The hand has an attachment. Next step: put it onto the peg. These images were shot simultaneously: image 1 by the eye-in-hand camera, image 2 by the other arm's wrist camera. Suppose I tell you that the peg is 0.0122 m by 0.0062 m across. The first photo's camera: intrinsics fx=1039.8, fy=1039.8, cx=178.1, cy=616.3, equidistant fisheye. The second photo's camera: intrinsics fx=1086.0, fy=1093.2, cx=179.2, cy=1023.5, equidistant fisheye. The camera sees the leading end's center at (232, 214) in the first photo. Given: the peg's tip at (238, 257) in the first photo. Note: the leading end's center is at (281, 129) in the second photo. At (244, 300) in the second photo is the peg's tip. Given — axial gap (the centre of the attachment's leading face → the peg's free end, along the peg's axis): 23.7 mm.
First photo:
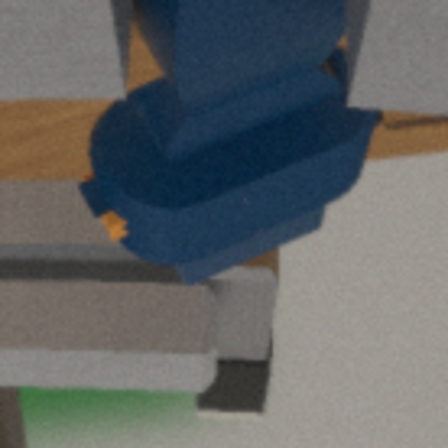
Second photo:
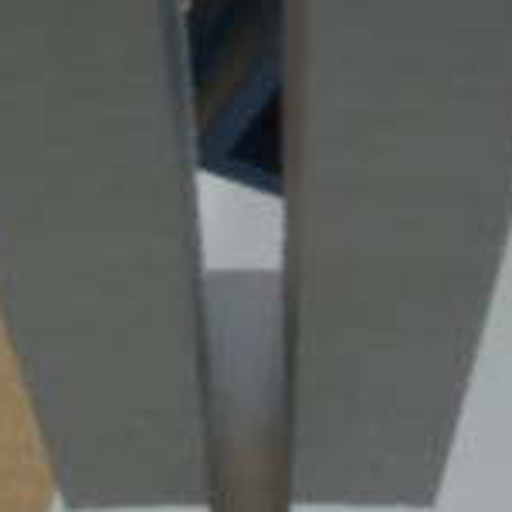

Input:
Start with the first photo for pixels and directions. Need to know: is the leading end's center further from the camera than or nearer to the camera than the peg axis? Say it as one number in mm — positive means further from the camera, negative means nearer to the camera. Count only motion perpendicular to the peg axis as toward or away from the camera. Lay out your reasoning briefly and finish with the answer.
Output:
The first photo: leading end at (232, 214), peg at (238, 257)
The second photo: leading end at (281, 129), peg at (244, 300)
Let g be the gap along the axis, d the offset away from the first photo's camera, and s the offset to the right in the first photo
s ≈ -1.1 mm
In the first photo it looks 5.3 mm out along the axis: 0.39 g + 0.92 d + 0.01 s = 5.3
In the second photo it looks 18.7 mm out along the axis: 0.76 g - 0.01 d - 0.65 s = 18.7
Solving: g = 23.6 mm, d = -4.2 mm
Answer: -4.2

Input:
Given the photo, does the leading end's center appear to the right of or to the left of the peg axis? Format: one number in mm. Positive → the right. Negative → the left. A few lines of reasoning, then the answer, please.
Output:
Leading end at (232, 214), peg at (238, 257)
Gap along the axis ≈ 23.7 mm
Pushed straight on, it lands at (229, 283)
Its miss has a component of 7.6 px to the left
Scale that way ≈ 6.86 px/mm
Offset = 7.6 / 6.86 = 1.1 mm
Answer: -1.1

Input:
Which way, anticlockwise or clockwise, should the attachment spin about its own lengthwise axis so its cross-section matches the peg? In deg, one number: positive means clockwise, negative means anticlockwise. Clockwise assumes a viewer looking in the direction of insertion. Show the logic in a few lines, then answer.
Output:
Across its leading end, its midline runs from (162, 246) to (300, 185)
Matched to the peg, that would run from (154, 212) to (309, 218)
So it's rolled about 29° anticlockwise
Answer: 29
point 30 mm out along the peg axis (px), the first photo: (243, 162)
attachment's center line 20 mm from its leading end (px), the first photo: (234, 137)
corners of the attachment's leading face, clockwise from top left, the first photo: (139, 204), (275, 145), (325, 228), (185, 289)
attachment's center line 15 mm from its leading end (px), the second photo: (275, 49)
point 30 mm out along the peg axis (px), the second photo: (237, 102)
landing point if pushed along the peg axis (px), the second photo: (292, 292)
